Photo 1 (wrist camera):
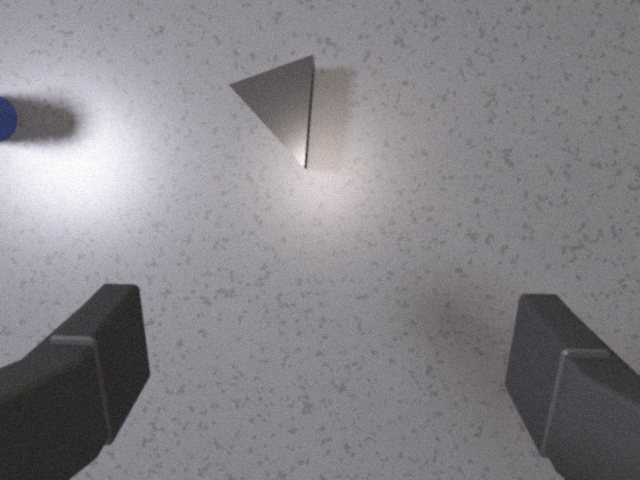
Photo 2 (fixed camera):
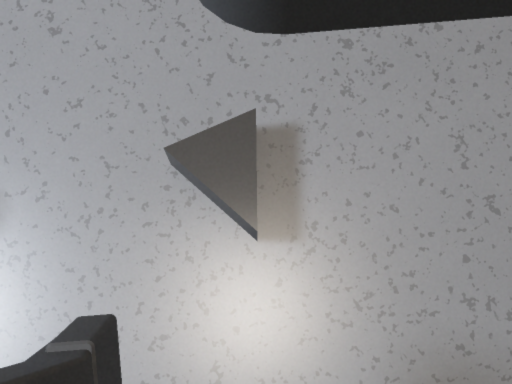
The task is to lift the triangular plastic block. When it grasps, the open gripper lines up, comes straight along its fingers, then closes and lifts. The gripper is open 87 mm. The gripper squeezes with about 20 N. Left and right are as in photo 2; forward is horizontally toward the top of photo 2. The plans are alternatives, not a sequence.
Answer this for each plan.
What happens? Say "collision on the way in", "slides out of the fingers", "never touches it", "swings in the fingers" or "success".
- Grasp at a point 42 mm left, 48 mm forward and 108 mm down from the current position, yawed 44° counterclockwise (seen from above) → collision on the way in
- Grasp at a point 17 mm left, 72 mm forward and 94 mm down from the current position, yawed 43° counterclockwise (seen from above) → slides out of the fingers
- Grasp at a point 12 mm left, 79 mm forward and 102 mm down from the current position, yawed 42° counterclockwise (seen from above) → success
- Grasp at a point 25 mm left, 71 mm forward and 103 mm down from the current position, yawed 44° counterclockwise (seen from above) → success
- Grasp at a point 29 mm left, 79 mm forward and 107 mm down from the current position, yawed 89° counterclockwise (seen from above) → success
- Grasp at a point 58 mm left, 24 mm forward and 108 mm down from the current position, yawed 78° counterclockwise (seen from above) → collision on the way in
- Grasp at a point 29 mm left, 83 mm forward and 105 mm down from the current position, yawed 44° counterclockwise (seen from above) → success
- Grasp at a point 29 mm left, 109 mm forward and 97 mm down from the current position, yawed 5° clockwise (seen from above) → never touches it
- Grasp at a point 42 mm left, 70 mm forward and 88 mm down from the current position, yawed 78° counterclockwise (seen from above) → never touches it
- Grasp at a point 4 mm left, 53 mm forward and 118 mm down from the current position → collision on the way in
